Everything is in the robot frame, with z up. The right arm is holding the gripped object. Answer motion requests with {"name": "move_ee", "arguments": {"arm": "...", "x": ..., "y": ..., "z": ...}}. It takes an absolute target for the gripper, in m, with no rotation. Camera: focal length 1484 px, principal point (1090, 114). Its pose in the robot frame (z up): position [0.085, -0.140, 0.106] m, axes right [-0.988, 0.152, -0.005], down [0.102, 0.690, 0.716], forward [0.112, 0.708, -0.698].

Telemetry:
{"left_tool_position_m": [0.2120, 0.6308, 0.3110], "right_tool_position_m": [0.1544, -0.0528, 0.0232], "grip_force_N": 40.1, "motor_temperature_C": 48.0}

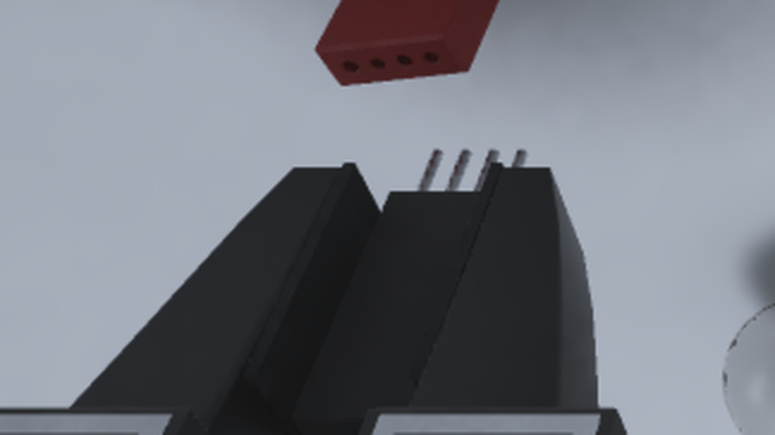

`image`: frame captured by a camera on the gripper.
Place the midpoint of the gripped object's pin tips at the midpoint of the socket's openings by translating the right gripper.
{"name": "move_ee", "arguments": {"arm": "right", "x": 0.1596, "y": -0.0618, "z": 0.0200}}

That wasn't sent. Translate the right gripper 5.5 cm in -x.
{"name": "move_ee", "arguments": {"arm": "right", "x": 0.0994, "y": -0.0528, "z": 0.0232}}
